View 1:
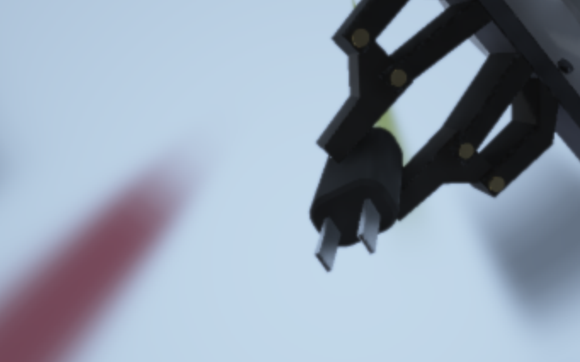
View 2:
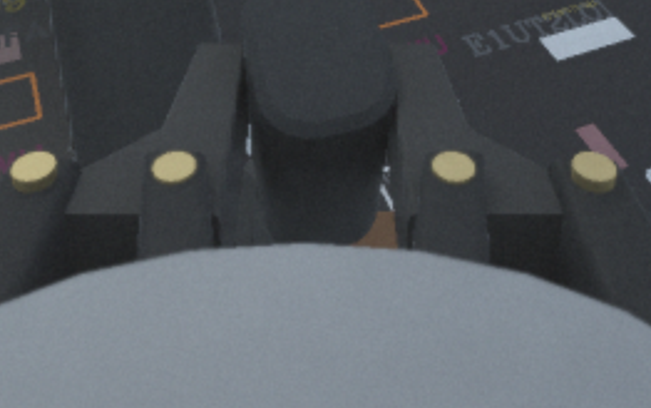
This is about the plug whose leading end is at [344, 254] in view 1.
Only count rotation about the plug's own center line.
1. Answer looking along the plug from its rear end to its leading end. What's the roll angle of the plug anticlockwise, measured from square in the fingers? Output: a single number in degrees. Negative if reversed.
14
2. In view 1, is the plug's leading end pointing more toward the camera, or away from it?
Toward
